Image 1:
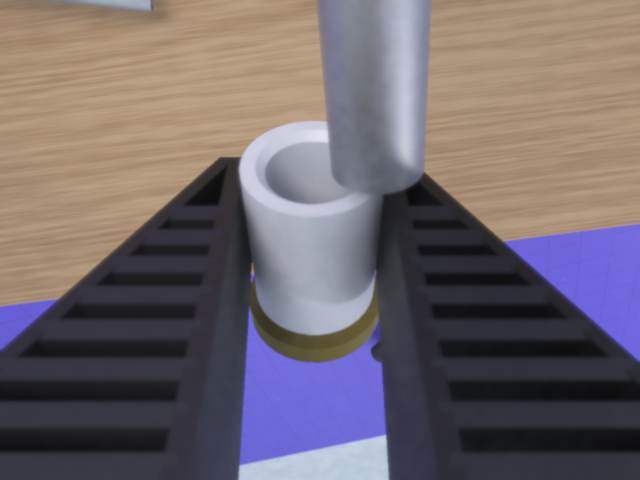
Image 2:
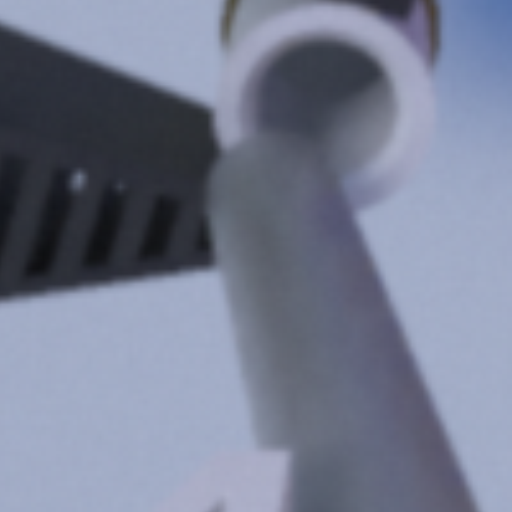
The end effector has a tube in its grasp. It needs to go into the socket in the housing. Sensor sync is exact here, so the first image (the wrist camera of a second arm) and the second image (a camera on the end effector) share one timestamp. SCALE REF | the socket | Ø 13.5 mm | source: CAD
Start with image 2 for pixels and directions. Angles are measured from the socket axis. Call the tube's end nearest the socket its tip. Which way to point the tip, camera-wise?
Toward the camera.
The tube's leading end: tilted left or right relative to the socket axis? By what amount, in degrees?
Left, 8°
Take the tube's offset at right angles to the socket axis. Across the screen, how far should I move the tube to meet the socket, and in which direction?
3.9 mm to the right
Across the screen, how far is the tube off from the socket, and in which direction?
3.9 mm to the left
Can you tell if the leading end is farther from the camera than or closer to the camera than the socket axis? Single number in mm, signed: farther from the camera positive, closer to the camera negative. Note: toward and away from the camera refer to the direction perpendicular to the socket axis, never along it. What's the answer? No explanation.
8.0
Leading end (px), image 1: [377, 166]
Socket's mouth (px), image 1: [312, 164]
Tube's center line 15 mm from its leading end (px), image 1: [374, 59]
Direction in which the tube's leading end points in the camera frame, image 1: [0.09, 0.77, 0.63]
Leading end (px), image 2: [273, 195]
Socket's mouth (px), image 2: [325, 113]
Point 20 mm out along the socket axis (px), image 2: [320, 185]
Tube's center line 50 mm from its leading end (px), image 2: [340, 411]
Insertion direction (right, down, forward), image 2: [-0.02, -0.34, 0.94]
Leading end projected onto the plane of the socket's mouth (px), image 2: [274, 190]
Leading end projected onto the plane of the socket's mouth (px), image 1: [376, 173]
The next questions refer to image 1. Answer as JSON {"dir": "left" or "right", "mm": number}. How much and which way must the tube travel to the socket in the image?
{"dir": "left", "mm": 8.8}
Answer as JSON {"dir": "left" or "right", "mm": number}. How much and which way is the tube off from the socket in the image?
{"dir": "right", "mm": 8.8}
